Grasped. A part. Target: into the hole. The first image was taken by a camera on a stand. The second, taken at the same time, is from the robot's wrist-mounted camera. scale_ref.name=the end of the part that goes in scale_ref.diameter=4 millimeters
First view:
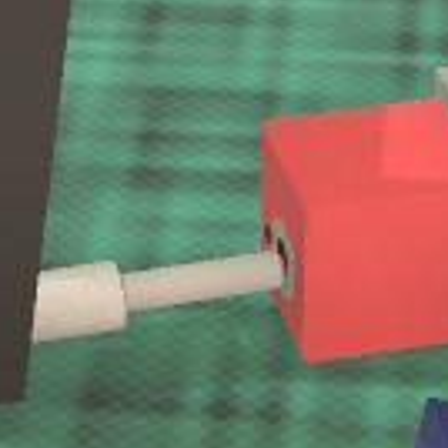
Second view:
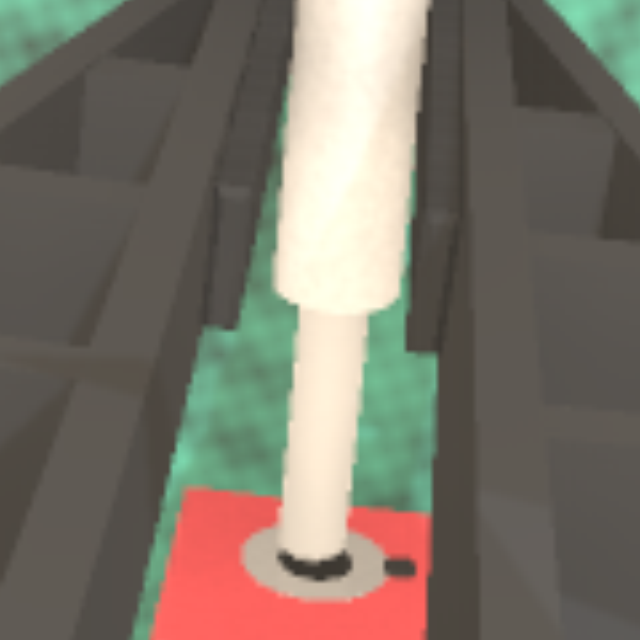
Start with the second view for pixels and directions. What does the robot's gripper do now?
Shift the part 0.1 cm to the near side. Then push it straight in.
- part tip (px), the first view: (281, 268)
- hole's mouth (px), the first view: (282, 258)
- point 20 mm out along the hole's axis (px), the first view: (98, 284)
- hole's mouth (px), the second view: (315, 561)
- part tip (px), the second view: (310, 549)
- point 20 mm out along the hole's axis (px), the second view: (353, 267)
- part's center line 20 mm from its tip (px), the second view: (339, 255)
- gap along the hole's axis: 0.0 cm
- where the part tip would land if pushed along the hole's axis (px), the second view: (310, 552)
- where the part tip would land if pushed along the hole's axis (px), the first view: (283, 268)
